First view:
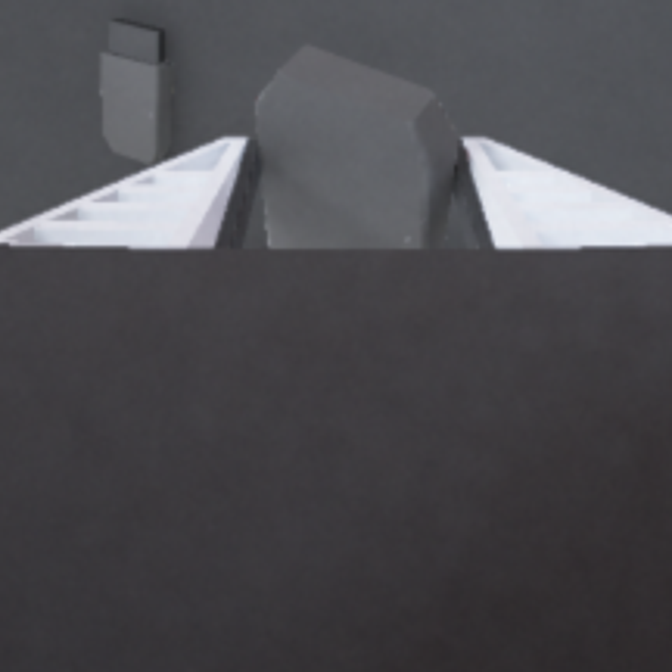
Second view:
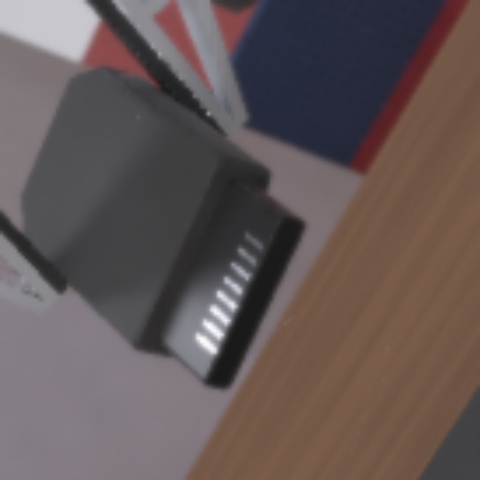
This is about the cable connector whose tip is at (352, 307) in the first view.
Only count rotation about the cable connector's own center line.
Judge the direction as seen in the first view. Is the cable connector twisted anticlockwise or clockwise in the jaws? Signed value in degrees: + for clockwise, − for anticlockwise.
29
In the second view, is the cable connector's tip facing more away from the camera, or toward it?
Toward
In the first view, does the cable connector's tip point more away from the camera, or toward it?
Away
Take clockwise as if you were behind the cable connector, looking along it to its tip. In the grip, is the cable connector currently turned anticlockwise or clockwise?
Clockwise
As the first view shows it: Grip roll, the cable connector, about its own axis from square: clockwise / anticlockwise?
Clockwise
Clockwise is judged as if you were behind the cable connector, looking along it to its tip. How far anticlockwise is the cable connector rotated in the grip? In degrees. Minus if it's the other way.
-29
